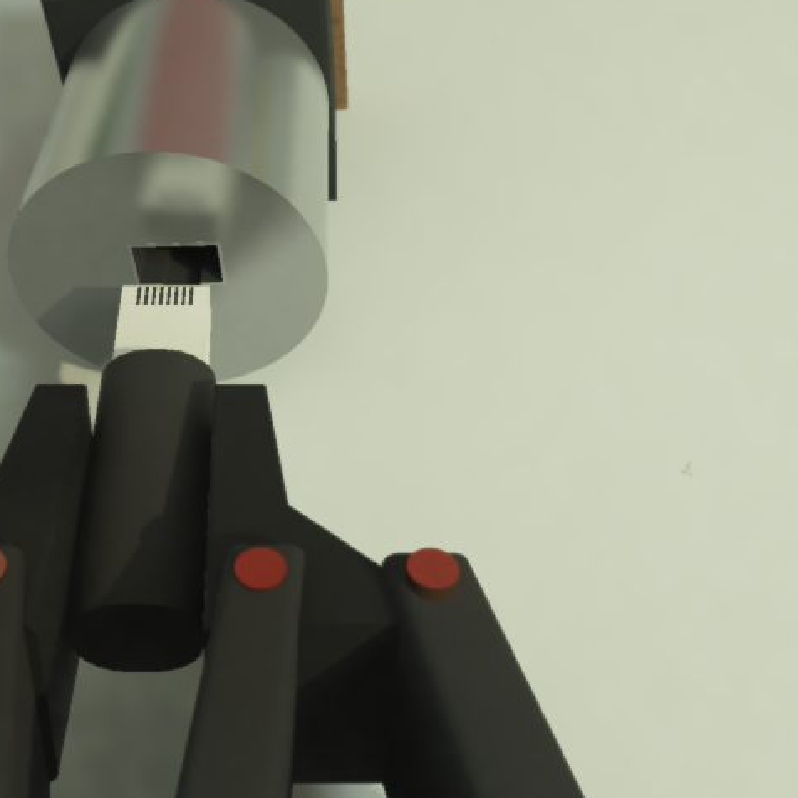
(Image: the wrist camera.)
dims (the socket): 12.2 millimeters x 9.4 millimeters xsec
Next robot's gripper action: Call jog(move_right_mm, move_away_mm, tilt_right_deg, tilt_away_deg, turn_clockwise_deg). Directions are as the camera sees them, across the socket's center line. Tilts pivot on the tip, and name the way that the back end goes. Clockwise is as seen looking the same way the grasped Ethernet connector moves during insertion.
jog(0.6, 0.4, -3, 2, -6)
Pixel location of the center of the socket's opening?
[177, 264]
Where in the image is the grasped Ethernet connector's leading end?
[167, 302]
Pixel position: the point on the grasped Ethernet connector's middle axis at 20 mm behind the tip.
[157, 418]
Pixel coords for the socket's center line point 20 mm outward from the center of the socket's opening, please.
[159, 372]
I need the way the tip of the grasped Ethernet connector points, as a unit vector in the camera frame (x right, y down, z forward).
[0.00, -0.63, 0.78]
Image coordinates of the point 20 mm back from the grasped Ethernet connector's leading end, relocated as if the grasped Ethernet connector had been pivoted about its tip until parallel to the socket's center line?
[147, 419]
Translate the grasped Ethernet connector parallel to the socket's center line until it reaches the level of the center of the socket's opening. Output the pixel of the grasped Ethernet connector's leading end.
[174, 262]
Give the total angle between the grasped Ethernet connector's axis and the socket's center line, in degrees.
3.6°
